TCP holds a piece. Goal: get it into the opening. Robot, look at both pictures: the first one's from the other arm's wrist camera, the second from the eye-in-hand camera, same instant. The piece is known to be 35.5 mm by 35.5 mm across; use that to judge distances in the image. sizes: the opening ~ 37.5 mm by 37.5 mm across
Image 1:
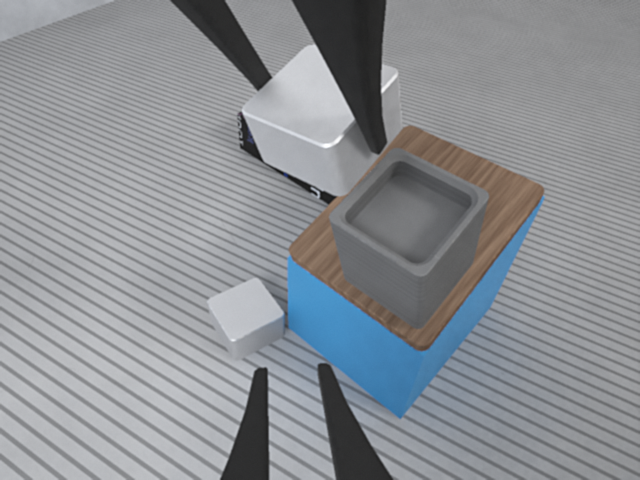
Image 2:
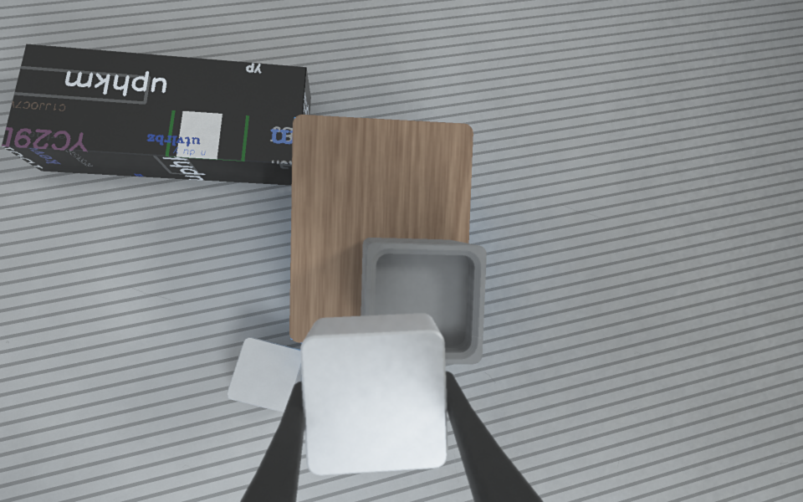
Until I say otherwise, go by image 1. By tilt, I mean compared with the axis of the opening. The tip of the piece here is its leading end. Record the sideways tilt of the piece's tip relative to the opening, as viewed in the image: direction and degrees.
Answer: Right, 2.3°
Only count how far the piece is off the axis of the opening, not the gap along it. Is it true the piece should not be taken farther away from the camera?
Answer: Yes
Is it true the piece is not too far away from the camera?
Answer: No
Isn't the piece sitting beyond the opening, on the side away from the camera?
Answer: Yes
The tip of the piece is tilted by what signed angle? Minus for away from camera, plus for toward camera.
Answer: +1.9°
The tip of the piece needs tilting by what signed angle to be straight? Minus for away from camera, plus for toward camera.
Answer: -1.9°
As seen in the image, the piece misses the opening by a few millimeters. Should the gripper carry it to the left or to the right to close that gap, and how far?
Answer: To the right, 24.4 mm
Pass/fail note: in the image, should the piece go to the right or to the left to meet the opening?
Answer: To the right
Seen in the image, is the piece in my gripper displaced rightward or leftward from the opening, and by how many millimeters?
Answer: Leftward, 24.4 mm
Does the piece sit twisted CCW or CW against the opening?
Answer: It sits twisted 3.9° CCW.
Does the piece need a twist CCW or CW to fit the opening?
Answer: It needs a 3.9° twist CW.
